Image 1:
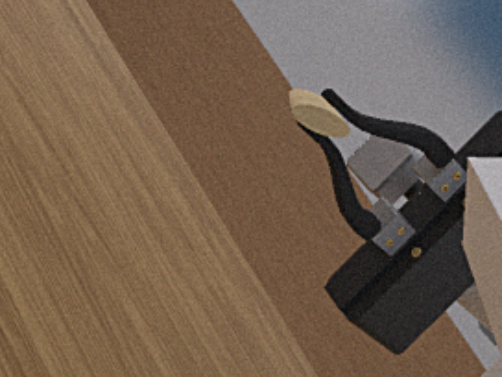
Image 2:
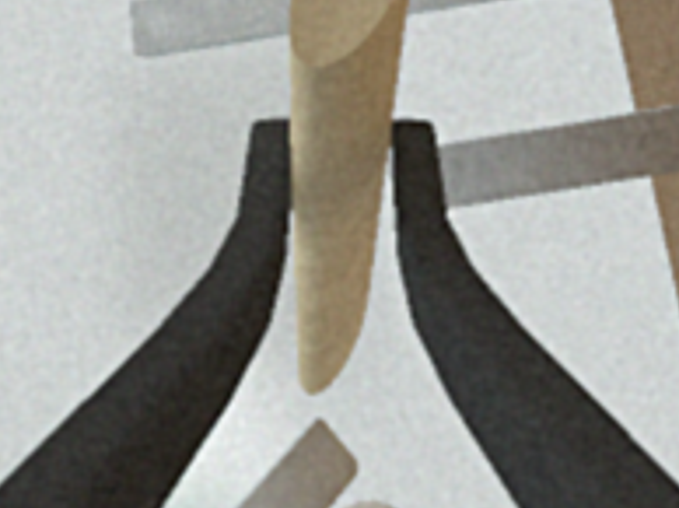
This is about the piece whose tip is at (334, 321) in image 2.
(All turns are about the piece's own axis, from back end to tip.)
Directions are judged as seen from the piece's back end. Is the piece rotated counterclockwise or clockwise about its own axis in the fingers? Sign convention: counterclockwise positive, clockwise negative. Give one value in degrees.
-21.4
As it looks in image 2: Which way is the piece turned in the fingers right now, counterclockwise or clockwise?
Clockwise
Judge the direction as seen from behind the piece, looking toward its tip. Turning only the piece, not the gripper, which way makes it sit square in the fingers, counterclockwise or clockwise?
Counterclockwise
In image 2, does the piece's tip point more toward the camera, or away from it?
Away
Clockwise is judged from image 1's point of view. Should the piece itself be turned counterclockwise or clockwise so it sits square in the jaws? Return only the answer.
Clockwise
